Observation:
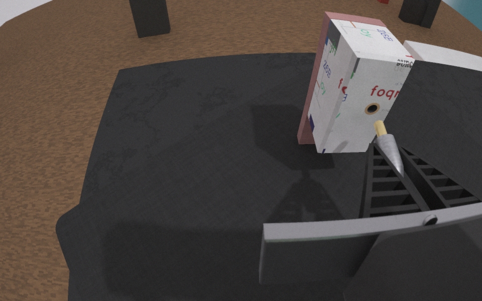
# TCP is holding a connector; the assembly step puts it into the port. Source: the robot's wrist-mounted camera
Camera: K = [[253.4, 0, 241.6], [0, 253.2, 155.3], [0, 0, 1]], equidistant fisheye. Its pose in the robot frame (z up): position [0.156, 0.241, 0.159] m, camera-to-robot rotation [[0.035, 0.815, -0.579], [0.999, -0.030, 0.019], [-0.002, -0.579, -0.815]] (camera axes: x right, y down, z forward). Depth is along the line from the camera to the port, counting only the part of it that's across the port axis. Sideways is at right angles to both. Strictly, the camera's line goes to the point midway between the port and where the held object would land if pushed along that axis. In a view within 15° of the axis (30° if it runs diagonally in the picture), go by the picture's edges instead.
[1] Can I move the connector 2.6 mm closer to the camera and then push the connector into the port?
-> Not yet. Tilt the connector's tail end 5° right and 3° closer to the camera, pivoting on its leading end. Then make that move, and push it straight in.
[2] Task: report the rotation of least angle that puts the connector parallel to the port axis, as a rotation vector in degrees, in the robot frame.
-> [0, -5, 2]
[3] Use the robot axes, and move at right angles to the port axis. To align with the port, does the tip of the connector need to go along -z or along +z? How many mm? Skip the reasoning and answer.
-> +z, 2.3 mm
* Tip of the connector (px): [377, 122]
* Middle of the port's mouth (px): [372, 108]
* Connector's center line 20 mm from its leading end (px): [388, 155]
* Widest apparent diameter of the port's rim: 11 px
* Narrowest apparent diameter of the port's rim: 7 px
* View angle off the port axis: 52°
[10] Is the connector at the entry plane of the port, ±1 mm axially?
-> No
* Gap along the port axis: 7.7 mm
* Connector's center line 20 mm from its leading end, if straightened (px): [391, 153]
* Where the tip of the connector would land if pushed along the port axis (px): [372, 111]
